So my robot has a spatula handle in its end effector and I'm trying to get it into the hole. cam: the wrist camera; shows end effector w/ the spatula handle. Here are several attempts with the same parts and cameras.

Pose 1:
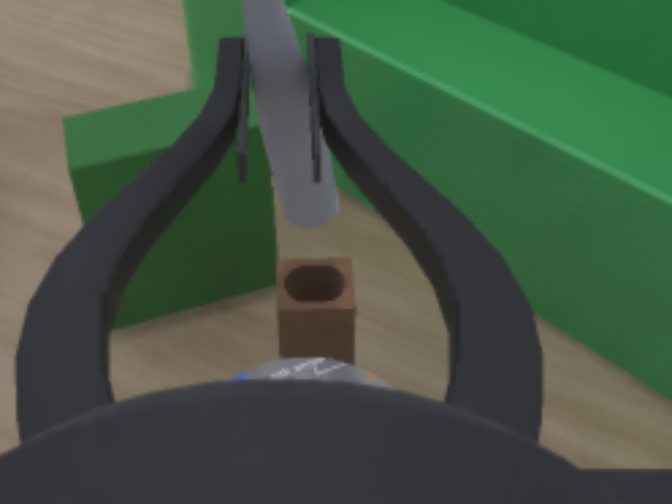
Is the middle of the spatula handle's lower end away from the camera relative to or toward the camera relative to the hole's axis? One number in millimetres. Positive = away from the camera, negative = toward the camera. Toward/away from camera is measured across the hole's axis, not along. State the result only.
+6
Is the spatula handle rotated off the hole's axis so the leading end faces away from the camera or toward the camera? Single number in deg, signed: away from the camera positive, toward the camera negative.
+8
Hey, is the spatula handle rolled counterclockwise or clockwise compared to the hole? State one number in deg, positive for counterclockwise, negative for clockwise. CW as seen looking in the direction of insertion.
-1

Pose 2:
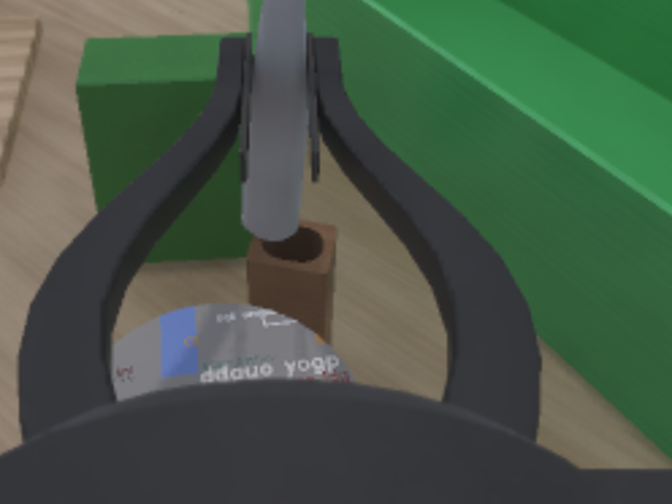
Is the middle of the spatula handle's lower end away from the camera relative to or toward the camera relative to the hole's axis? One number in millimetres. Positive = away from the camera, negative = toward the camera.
+2
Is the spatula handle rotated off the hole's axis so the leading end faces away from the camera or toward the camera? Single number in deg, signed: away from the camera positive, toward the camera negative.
+6
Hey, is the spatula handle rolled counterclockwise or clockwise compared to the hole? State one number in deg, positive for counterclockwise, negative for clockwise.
-1

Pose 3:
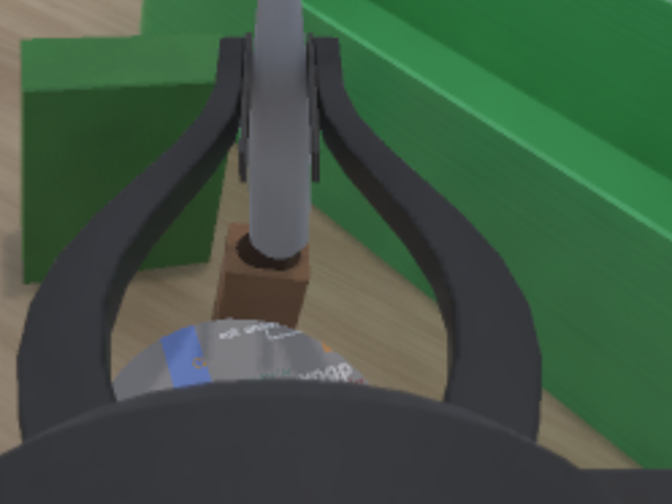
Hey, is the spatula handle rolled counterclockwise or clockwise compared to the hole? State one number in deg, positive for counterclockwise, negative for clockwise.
0

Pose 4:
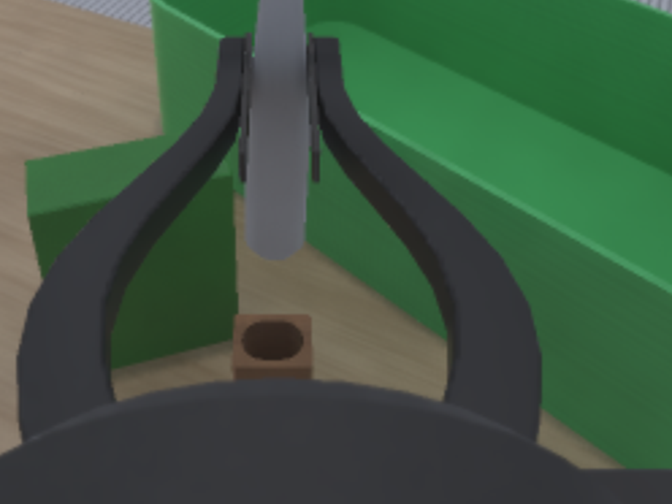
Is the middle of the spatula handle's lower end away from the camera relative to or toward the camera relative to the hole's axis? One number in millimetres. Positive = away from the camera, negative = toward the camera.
+4
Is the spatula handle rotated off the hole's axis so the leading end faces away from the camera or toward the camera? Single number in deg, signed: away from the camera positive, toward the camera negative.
-1
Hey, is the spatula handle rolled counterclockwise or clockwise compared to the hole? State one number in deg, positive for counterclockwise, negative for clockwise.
0

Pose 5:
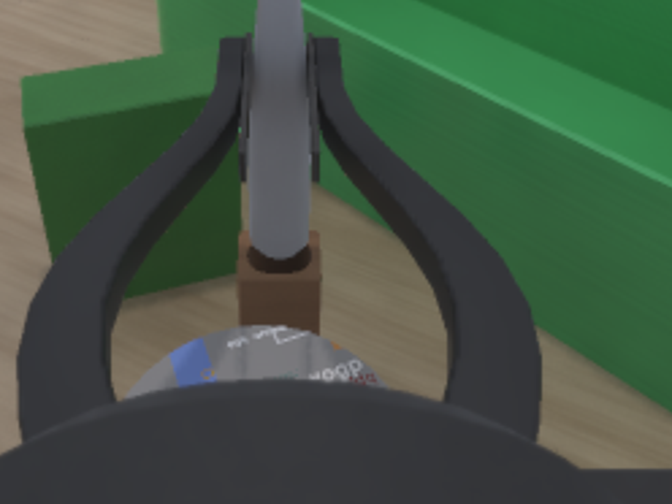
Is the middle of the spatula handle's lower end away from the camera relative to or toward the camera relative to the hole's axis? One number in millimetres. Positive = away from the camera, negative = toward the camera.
0
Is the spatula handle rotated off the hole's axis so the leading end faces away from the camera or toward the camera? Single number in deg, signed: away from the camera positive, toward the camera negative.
0
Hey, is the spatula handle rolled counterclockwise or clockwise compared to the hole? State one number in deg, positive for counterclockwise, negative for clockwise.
0

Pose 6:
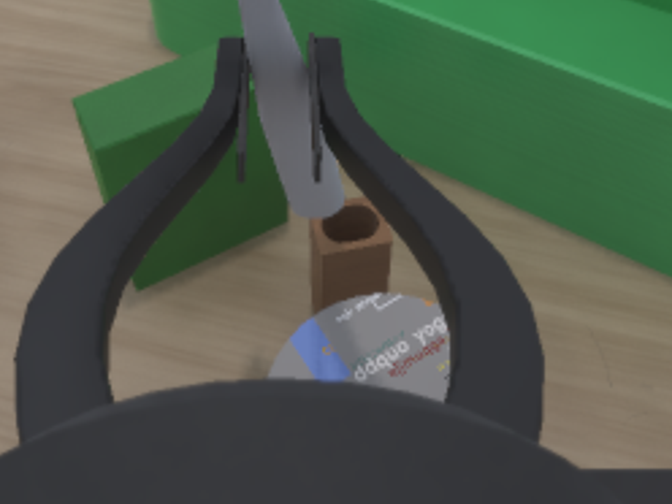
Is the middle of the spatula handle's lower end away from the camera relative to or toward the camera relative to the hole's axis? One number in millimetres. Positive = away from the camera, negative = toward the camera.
-6
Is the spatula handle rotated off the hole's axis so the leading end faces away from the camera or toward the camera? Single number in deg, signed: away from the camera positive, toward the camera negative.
+4
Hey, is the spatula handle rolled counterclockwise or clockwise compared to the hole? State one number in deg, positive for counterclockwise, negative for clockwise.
-12

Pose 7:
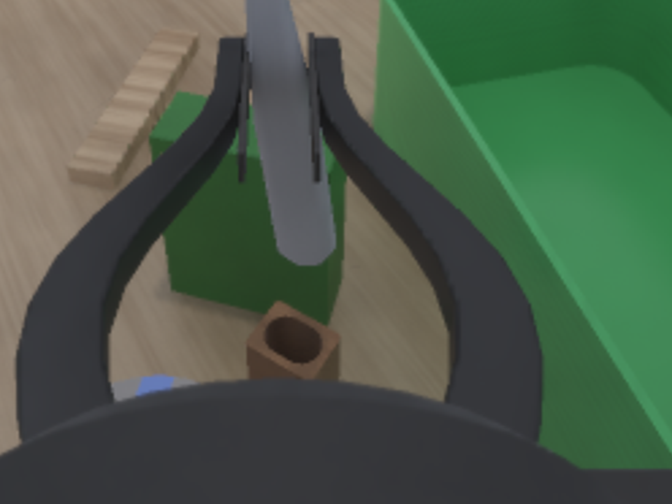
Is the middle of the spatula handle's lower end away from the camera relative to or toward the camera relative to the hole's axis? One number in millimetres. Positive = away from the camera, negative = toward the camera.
+2
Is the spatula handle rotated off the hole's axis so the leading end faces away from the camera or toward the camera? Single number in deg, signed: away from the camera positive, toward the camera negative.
-5
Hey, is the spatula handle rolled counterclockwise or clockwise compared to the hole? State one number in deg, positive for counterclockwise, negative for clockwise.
+26

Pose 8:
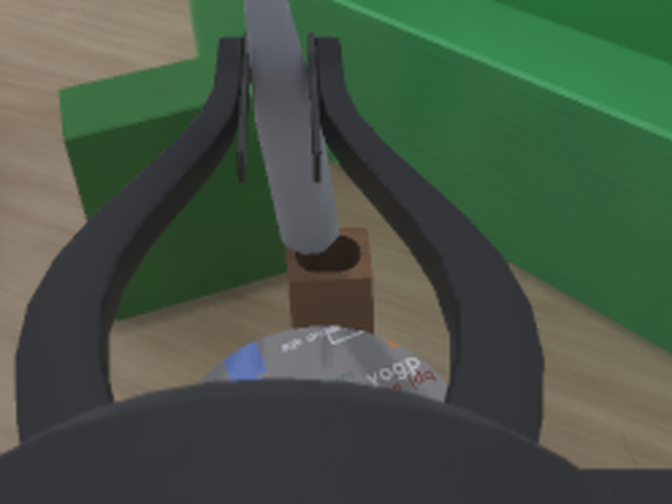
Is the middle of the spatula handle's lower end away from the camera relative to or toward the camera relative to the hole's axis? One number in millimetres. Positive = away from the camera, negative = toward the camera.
+2
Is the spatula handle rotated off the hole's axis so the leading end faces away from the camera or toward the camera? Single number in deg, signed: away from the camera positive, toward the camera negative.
0
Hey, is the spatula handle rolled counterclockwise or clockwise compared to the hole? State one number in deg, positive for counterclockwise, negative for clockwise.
+2
